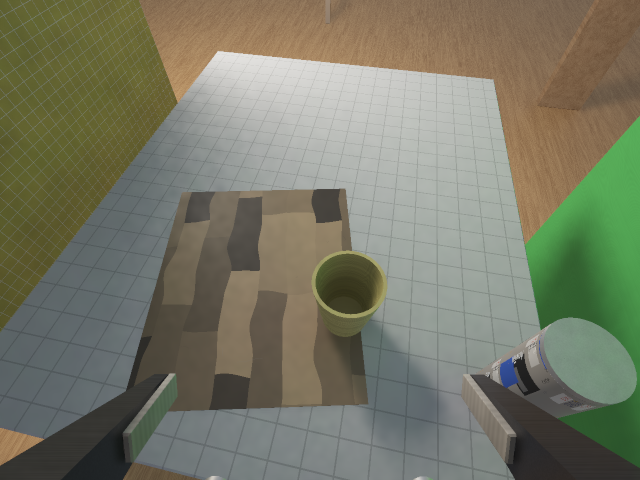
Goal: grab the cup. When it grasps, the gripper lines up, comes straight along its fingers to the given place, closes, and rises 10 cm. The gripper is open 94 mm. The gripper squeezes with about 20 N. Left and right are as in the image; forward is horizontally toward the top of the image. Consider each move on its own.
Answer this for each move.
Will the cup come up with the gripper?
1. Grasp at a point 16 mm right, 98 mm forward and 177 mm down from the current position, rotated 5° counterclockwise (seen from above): No.
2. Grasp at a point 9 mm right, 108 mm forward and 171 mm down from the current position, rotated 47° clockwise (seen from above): No.
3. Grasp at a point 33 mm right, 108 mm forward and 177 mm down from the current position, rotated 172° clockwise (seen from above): Yes.
